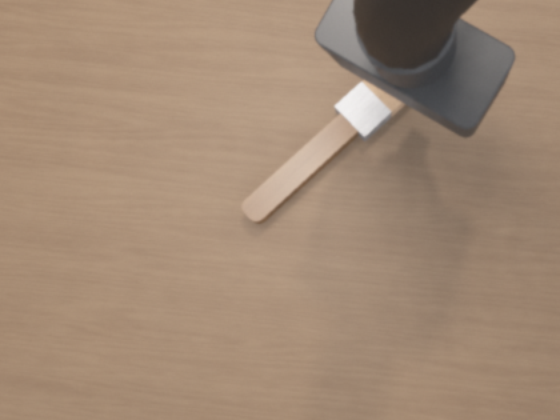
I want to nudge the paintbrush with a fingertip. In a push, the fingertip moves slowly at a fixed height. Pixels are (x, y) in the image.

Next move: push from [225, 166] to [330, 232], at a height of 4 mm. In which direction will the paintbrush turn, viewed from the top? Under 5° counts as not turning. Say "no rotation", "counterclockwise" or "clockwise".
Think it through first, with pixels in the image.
In the image, it goes mostly right.
The center of mass is at [346, 127].
The push's line passes below the center of mass.
Pushing right, below the center of mass, turns it counterclockwise.
Answer: counterclockwise
